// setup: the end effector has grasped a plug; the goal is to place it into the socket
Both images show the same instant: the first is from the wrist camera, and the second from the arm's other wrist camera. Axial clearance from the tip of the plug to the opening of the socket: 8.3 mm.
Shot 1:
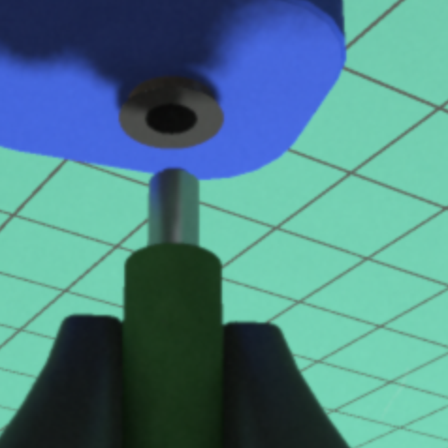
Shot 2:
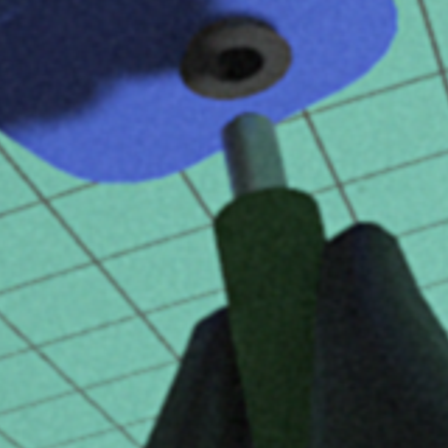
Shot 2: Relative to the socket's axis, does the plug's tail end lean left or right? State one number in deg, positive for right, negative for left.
0
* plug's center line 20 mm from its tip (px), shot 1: [172, 345]
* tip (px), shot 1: [174, 177]
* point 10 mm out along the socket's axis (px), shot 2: [253, 143]
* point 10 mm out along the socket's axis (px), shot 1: [170, 195]
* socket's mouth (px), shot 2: [236, 64]
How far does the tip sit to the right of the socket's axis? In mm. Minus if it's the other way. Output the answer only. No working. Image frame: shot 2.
-0.3
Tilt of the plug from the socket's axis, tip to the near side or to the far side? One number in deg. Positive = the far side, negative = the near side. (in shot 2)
0
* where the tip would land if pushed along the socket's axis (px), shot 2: [231, 59]
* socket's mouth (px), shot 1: [171, 118]
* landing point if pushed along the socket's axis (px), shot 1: [174, 113]
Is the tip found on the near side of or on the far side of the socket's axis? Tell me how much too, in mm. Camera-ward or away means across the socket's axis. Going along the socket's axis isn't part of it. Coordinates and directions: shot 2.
1.0 mm to the near side
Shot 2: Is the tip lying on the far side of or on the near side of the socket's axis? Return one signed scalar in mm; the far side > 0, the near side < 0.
-1.0
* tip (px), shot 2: [245, 124]
